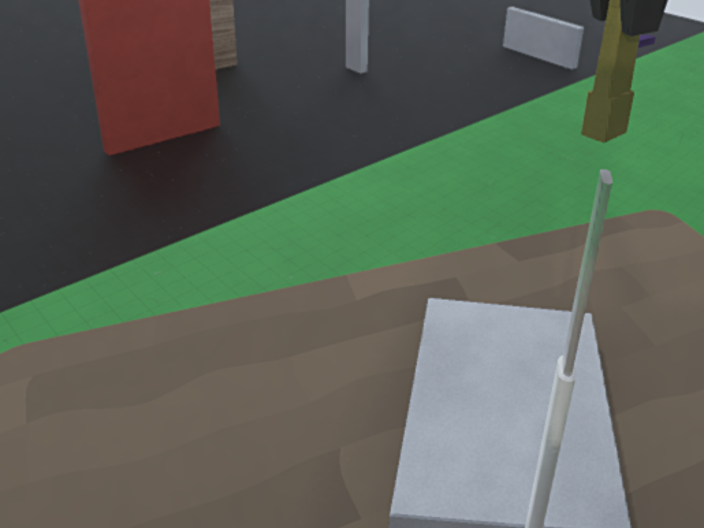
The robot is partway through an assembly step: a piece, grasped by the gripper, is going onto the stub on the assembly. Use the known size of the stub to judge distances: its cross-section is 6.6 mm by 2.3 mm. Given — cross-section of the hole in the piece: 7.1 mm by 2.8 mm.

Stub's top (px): (606, 176)
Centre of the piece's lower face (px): (604, 134)
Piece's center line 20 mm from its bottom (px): (619, 47)
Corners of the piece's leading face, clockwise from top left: (580, 135), (603, 125), (627, 133), (604, 143)
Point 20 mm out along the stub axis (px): (624, 90)
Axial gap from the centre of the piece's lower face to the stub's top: 6 mm
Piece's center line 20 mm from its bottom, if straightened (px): (620, 49)
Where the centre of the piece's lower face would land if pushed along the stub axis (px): (599, 158)

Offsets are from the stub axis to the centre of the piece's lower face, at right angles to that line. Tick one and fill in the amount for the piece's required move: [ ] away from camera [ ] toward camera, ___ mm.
Toward camera, 8 mm

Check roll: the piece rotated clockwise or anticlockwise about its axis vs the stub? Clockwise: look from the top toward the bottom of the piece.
Clockwise

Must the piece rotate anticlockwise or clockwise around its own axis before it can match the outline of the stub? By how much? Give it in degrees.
Anticlockwise, 36°

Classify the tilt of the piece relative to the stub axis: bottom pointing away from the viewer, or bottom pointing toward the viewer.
Toward

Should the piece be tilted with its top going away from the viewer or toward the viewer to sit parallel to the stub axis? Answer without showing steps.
Toward
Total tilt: 4°
